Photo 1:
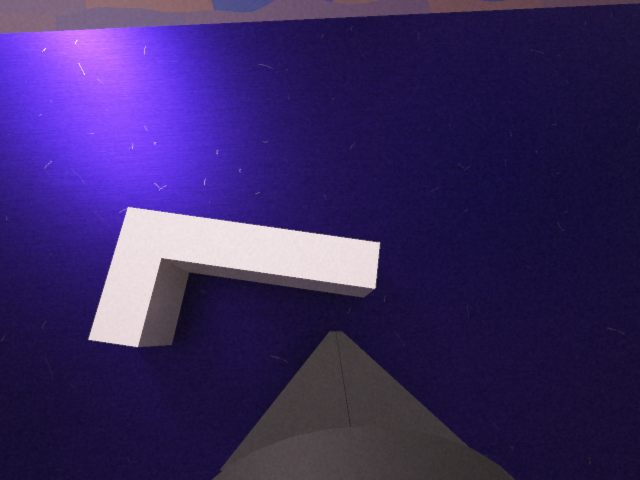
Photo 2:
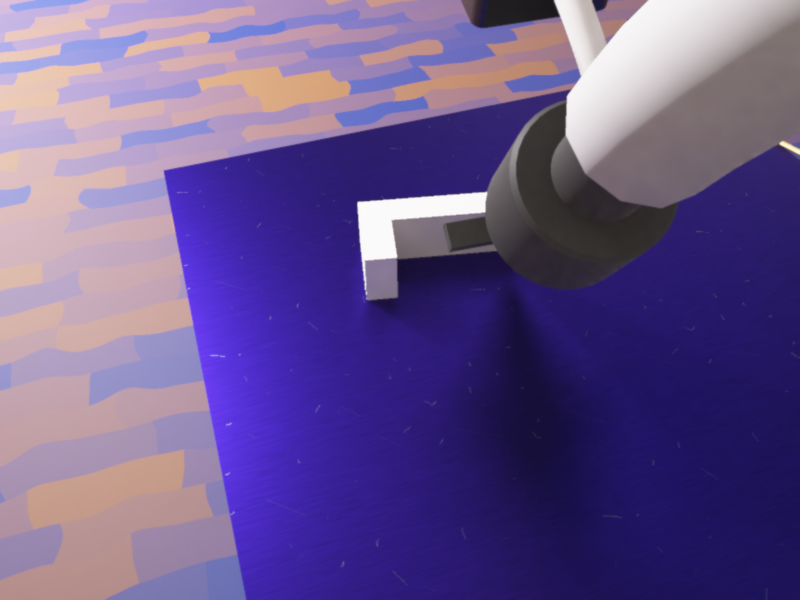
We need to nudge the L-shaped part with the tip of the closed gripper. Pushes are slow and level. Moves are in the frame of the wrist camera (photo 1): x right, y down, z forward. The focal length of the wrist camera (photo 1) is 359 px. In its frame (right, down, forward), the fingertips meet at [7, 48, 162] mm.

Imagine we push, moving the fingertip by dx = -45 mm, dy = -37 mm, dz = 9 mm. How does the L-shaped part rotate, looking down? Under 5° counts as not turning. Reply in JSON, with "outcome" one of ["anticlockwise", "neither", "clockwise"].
{"outcome": "anticlockwise"}
